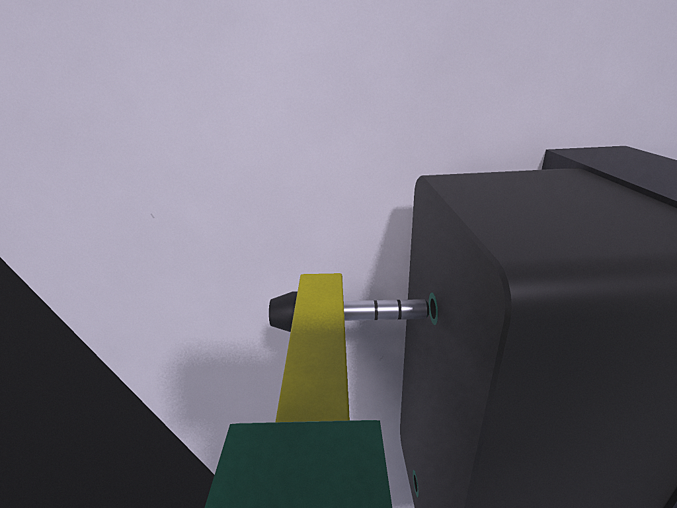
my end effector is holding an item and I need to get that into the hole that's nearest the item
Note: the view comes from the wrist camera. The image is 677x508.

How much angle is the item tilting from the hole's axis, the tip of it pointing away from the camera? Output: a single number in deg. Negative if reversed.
-1
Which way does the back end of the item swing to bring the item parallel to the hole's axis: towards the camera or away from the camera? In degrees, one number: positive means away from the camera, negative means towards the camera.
-1
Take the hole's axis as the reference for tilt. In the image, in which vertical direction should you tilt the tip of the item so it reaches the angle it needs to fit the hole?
Up
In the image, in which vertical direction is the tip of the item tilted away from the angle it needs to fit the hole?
Down
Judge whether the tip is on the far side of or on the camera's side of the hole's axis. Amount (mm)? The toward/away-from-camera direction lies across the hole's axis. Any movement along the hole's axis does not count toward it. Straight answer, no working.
0.0 mm
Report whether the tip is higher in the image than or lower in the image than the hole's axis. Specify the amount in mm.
0.0 mm
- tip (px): [427, 308]
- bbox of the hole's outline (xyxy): [430, 298, 436, 319]
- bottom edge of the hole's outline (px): [434, 319]
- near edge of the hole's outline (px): [435, 308]
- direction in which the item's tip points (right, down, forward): [1.00, -0.02, 0.01]
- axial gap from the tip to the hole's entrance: 1.8 mm
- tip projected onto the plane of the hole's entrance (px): [433, 308]
